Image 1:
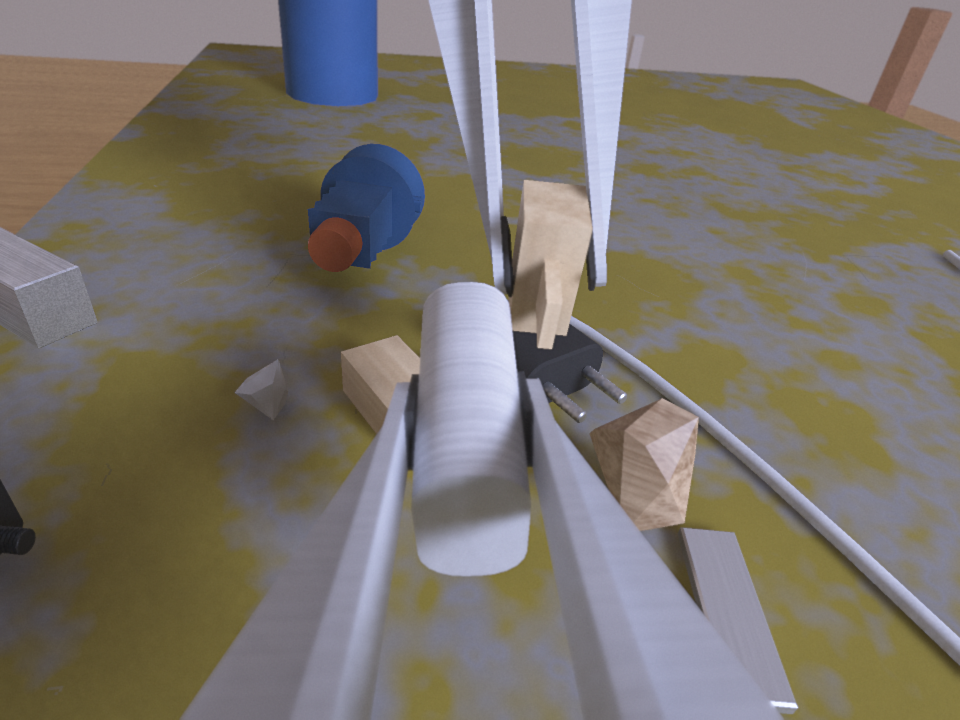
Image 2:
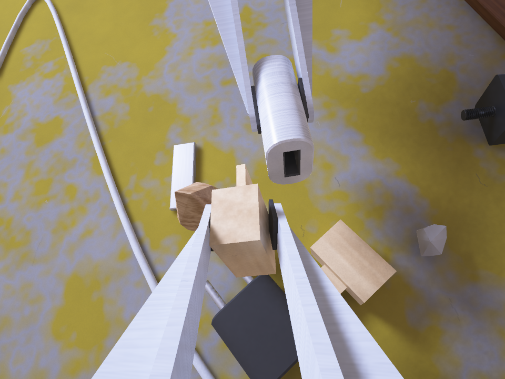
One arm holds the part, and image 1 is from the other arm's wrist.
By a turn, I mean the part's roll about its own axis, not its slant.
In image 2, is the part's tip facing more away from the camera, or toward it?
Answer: Away
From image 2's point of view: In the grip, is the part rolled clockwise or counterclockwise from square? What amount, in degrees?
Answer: Counterclockwise, 13°
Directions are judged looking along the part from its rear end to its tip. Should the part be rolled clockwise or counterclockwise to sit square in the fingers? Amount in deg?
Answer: Clockwise, 13°
